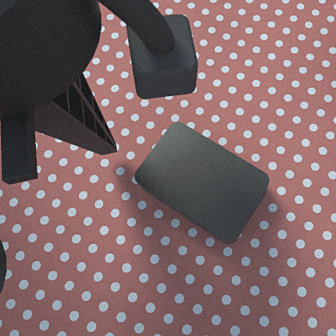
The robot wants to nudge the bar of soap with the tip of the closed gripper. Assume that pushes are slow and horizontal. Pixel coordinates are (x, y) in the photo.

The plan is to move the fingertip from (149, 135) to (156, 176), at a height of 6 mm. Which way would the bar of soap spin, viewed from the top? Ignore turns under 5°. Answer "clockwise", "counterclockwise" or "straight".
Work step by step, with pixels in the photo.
In the photo, it goes mostly down.
The center of mass is at (203, 182).
The push's line passes left of the center of mass.
Pushing down, left of the center of mass, turns it counterclockwise.
Answer: counterclockwise
